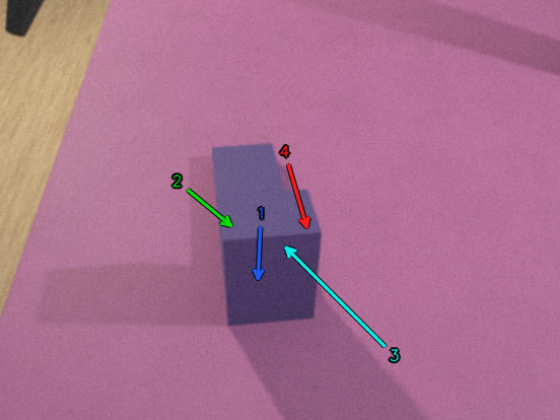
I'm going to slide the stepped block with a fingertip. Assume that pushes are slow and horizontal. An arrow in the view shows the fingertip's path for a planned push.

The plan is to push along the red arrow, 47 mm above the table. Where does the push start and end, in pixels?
From (288, 165) to (306, 226)

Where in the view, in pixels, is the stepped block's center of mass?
(259, 231)

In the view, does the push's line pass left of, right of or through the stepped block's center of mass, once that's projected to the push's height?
Right of it

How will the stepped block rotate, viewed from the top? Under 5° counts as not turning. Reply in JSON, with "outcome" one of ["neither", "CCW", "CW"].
{"outcome": "CW"}
